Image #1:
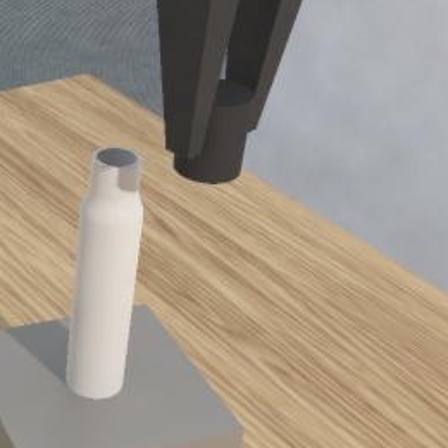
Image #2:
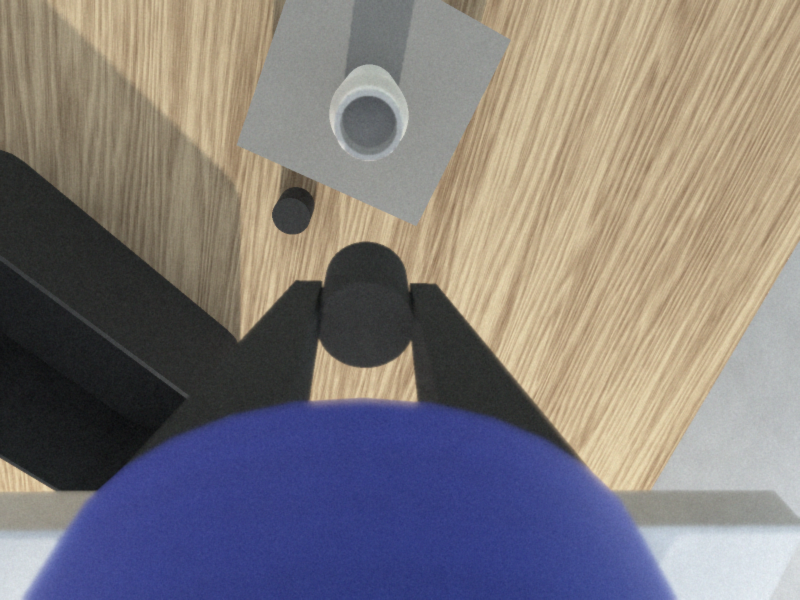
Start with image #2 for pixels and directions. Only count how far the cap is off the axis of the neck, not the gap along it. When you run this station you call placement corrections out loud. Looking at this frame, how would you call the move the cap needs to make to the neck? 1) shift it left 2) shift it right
2
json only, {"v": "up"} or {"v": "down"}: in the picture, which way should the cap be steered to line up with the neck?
{"v": "up"}
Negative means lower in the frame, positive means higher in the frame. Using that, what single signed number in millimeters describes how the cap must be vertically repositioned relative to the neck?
+37.6 mm
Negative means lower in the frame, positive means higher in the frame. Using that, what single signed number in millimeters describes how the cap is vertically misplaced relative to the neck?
-37.6 mm
